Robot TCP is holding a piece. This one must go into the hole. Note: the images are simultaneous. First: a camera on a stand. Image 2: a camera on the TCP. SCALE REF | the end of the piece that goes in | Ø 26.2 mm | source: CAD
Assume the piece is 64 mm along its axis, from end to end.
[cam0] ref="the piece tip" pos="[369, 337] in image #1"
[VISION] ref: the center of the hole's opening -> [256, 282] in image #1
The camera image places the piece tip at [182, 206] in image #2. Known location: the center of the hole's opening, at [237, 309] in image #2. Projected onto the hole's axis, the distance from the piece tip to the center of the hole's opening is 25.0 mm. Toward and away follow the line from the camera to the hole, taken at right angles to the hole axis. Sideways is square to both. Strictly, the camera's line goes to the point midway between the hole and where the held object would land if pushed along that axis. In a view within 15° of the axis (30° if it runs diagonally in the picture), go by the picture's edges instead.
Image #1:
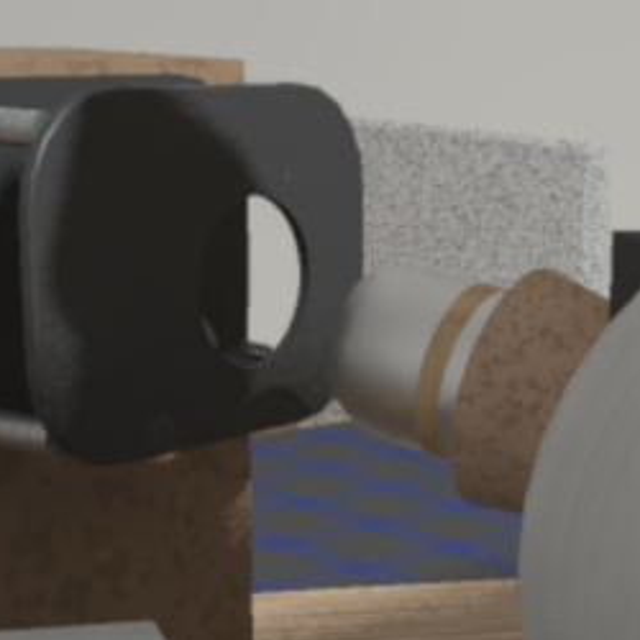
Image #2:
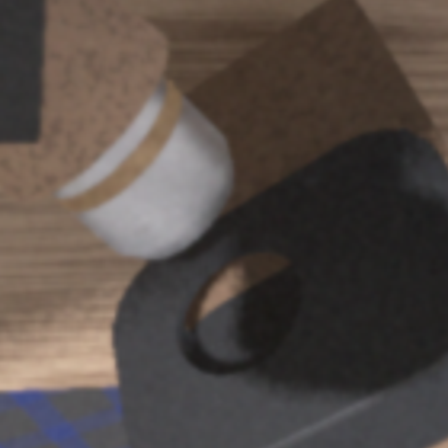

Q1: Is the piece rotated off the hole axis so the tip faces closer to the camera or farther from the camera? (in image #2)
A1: closer
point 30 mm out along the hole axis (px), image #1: [415, 303]
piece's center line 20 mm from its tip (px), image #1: [486, 378]
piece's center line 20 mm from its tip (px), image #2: [102, 131]
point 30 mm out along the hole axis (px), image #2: [148, 226]
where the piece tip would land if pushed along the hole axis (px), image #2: [252, 277]
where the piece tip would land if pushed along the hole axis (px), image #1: [236, 318]
